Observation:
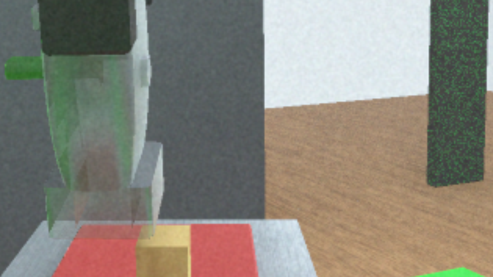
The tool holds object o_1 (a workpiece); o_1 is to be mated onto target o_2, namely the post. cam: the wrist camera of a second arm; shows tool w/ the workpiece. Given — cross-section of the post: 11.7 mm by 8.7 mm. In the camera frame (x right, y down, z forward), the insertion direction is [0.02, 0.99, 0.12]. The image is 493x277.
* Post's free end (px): (163, 235)
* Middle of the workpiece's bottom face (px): (109, 212)
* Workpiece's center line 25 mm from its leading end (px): (101, 76)
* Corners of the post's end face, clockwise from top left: (142, 225), (189, 225), (187, 246), (135, 246)
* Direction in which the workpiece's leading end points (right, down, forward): [0.03, 0.96, 0.28]
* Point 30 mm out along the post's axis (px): (159, 64)
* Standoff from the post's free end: 0.0038 m
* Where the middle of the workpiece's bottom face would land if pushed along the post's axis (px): (110, 232)
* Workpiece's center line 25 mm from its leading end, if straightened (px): (105, 71)
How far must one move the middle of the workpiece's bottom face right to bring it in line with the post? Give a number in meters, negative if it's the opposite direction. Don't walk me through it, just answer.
+0.0094
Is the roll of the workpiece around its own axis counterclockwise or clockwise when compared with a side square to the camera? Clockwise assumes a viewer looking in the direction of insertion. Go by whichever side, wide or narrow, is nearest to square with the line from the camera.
Clockwise
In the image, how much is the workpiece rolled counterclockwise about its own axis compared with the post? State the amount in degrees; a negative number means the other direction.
-1
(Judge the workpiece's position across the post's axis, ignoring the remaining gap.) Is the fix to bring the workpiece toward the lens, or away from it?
Toward the lens, 2.6 mm.
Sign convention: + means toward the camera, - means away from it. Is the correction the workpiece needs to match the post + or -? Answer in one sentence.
The correction is +.
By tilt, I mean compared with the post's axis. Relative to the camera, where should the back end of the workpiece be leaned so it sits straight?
Away from the camera
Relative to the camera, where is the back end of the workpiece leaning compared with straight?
Toward the camera
